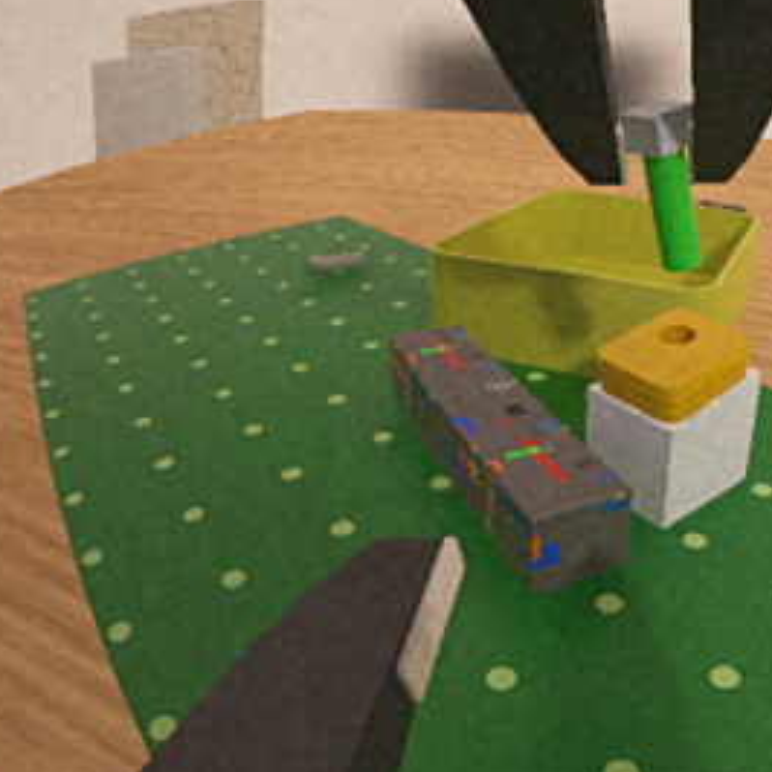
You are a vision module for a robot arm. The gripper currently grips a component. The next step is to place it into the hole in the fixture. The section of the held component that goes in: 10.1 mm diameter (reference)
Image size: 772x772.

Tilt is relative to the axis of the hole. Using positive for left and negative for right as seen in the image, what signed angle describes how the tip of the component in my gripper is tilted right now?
-8°

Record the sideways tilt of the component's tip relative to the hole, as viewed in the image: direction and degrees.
Right, 8°

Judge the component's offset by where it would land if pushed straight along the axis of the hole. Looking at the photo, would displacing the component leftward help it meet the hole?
Yes
